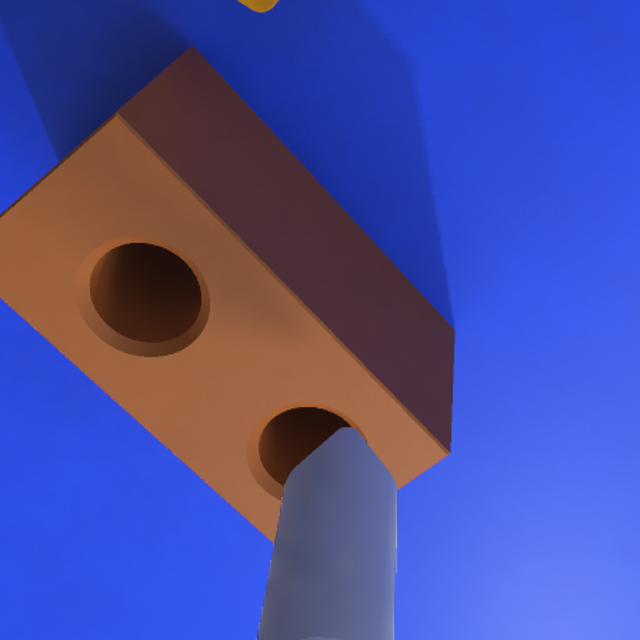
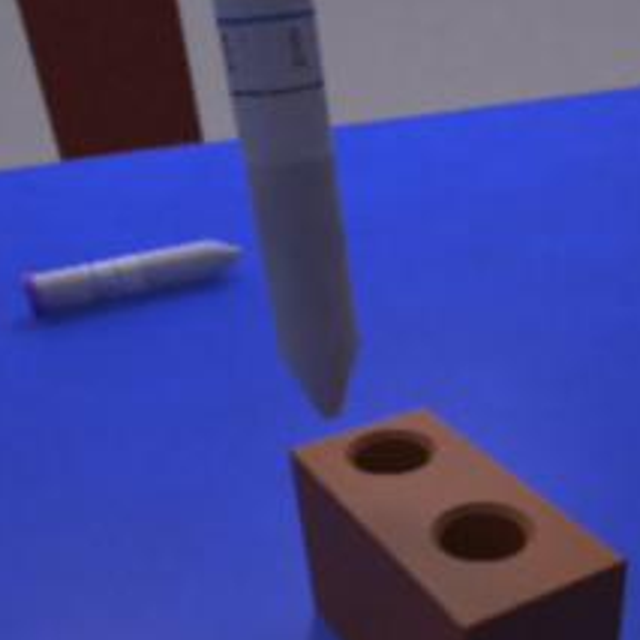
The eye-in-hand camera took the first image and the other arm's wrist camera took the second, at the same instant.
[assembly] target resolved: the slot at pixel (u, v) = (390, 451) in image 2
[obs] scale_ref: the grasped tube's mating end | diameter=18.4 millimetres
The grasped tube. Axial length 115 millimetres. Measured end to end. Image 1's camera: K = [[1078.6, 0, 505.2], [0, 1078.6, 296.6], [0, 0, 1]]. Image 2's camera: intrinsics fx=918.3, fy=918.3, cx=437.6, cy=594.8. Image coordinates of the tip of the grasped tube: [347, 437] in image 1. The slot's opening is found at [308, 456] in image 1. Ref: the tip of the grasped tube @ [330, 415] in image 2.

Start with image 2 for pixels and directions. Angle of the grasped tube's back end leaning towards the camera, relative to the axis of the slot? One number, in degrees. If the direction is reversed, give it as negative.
-3
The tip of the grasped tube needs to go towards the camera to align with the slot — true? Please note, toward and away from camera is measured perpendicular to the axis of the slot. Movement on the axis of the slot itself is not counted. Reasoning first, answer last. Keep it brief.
Image 2: tip at [330, 415], slot at [390, 451]
Image 1: tip at [347, 437], slot at [308, 456]
Let g be the gap along the axis, d the offset away from image 2's camera, and s the offset to the right in image 2
s ≈ -14.1 mm
In image 2 it looks 9.6 mm out along the axis: 0.87 g + 0.49 d + 0.02 s = 9.6
In image 1 it looks 5.7 mm across the axis (right is positive): 0.51 d - 0.86 s = 5.7
Solving: g = 18.5 mm, d = -12.6 mm
Answer: no
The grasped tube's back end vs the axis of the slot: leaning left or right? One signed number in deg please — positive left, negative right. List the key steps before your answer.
Tip at [330, 415]
50 mm back along its center line: [294, 191]
If it were straight, that would be at [301, 194]
The difference has a component of 7.7 px left
At about 4.89 px/mm, that's 7.7 / 4.89 = 1.6 mm
Its back end leans asin(1.6 / 50) = 2° that way, so its tip points right
Answer: 2
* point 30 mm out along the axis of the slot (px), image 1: [284, 553]
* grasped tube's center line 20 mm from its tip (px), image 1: [339, 509]
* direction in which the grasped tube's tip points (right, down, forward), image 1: [-0.07, -0.46, 0.89]
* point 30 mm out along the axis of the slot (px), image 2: [381, 342]
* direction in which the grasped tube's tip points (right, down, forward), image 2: [0.08, 0.81, 0.58]
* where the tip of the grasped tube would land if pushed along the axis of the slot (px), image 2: [338, 481]
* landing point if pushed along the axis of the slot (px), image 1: [357, 386]
